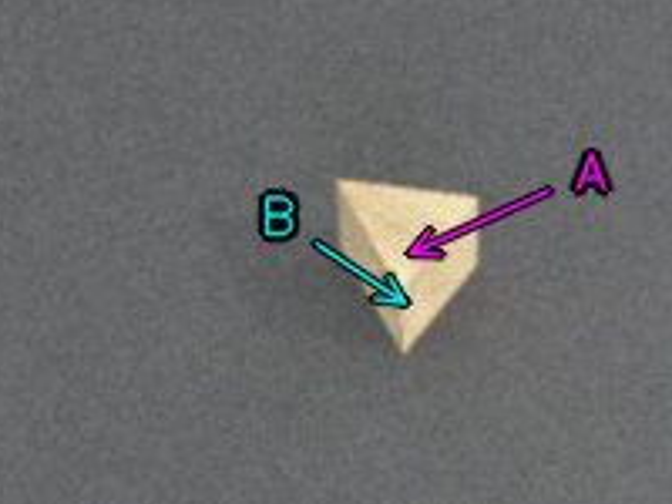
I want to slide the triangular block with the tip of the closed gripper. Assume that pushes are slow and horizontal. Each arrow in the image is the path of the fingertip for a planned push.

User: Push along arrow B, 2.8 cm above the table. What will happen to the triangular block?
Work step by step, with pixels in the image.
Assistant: The push goes from (316, 243) to (404, 302).
In the image, it goes mostly right.
The center of mass is at (405, 255). Projected to the push's height, it's at (405, 236).
The push's line passes below the center of mass.
Pushing right, below the center of mass, turns it counterclockwise.
Answer: It slides, and turns counterclockwise by about 15° (seen from above).
